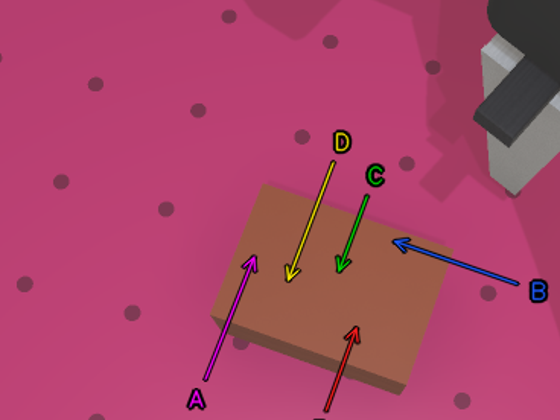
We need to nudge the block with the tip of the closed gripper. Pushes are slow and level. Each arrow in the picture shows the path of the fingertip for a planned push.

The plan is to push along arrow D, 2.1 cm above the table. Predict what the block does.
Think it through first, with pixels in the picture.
The push goes from (333, 162) to (288, 279).
In the picture, it goes mostly down.
The center of mass is at (333, 292).
The push's line passes left of the center of mass.
Pushing down, left of the center of mass, turns it counterclockwise.
Answer: It slides, and turns counterclockwise by about 30° (seen from above).
